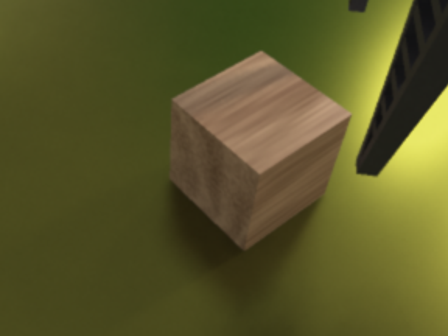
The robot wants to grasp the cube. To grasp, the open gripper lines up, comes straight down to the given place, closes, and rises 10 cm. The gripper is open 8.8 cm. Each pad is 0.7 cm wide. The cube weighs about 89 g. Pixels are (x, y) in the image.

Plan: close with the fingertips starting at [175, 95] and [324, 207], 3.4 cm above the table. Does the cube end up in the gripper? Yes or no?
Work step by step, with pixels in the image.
Way in: clear.
The fingers overlap it by 1.9 cm from their tips.
Width at the pads: 5.2 cm
Once gripped, the pads press on it head-on.
Weight: about 89 g
Center of mass: [252, 149], 0.8 cm horizontally from the middle of where it's gripped
The pads can hold that.
Answer: Yes
